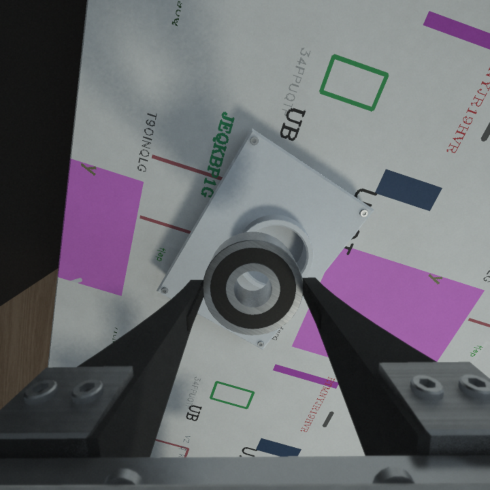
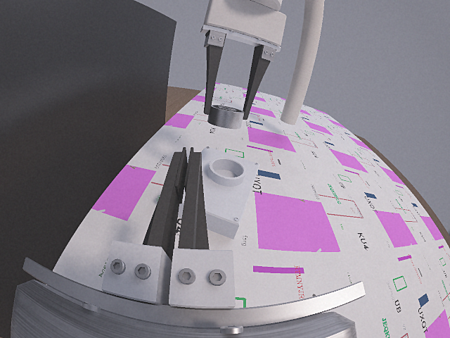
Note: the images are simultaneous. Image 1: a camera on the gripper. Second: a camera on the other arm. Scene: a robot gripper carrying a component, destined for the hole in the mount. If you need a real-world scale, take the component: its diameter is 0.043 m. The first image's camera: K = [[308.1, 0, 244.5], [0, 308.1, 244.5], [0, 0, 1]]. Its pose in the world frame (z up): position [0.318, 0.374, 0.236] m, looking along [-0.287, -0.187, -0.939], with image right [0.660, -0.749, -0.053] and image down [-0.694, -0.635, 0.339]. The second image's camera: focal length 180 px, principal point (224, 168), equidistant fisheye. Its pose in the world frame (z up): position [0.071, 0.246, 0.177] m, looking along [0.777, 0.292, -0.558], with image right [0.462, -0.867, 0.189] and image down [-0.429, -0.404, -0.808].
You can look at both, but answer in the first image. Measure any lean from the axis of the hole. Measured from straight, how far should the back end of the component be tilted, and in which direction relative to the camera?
8°, away from the camera

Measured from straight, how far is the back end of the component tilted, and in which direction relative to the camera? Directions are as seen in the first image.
8°, toward the camera

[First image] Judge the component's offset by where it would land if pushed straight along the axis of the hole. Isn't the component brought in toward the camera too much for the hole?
Yes

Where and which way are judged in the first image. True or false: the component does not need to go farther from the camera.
False

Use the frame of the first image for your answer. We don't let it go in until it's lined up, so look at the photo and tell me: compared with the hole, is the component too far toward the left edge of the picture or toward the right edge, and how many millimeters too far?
Toward the left edge, 12.6 mm

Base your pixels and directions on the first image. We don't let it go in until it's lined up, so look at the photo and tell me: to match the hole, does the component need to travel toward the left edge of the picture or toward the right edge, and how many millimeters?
Toward the right edge, 12.6 mm
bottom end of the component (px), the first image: (252, 274)
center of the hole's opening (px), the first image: (274, 256)
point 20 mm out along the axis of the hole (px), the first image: (275, 269)
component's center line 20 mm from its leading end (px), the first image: (252, 289)
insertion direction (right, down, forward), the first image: [0.05, -0.34, 0.94]
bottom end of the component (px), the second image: (224, 123)
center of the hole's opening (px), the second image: (227, 167)
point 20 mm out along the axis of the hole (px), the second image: (230, 154)
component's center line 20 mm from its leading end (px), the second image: (227, 108)
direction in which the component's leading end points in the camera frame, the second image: [-0.19, 0.88, 0.44]
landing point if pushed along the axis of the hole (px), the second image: (216, 161)
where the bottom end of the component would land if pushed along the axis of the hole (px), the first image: (255, 238)

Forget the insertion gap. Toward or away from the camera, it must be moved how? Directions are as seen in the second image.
Toward the camera

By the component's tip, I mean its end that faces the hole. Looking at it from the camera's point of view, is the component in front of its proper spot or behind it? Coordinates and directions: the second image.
behind
